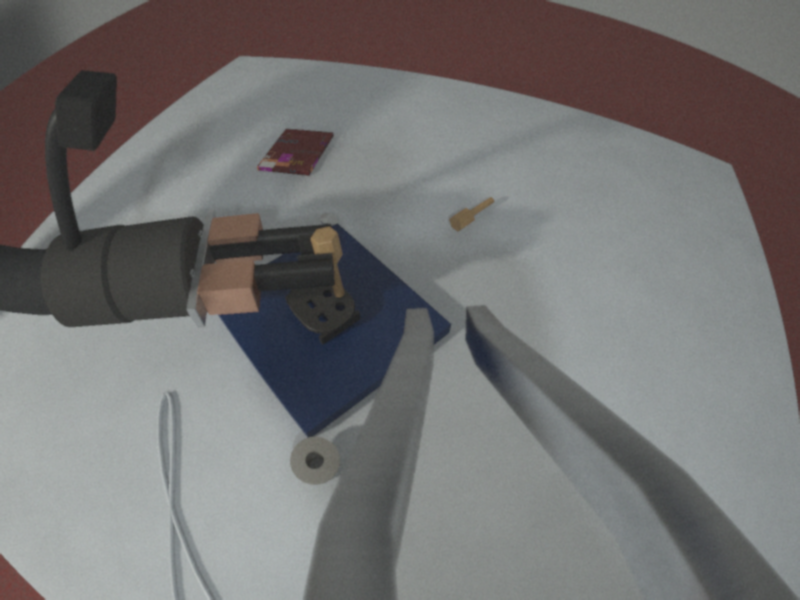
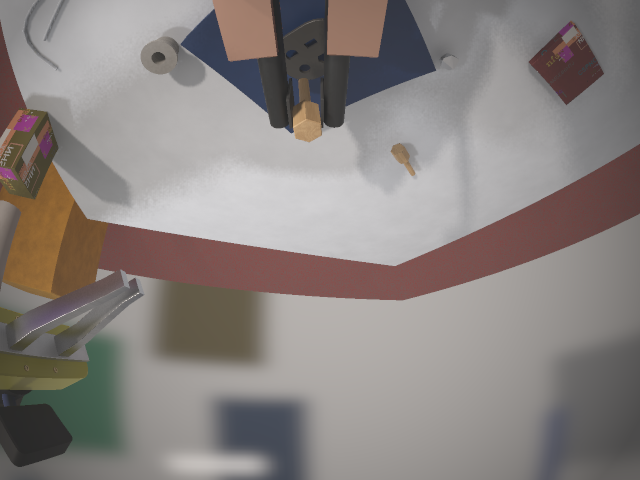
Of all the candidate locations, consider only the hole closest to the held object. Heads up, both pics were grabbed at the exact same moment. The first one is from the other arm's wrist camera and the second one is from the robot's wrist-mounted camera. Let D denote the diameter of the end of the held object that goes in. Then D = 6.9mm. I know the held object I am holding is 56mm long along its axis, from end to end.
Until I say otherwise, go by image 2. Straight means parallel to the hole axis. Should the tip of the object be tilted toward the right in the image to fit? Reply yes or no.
yes
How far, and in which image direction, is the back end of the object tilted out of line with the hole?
3° to the right
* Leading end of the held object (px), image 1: (339, 293)
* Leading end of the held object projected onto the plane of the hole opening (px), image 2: (303, 69)
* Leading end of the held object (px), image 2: (303, 82)
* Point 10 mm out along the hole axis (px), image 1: (339, 298)
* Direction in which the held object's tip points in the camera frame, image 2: [-0.09, -0.89, 0.45]
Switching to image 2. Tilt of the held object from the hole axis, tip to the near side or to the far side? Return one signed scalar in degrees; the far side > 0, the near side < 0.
5
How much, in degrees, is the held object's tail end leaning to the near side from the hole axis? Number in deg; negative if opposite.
5
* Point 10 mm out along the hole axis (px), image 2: (304, 76)
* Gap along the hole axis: 16 mm
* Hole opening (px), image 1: (340, 306)
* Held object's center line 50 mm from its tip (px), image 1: (325, 241)
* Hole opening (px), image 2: (304, 68)
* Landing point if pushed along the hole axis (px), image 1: (341, 307)
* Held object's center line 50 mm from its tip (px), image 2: (307, 125)
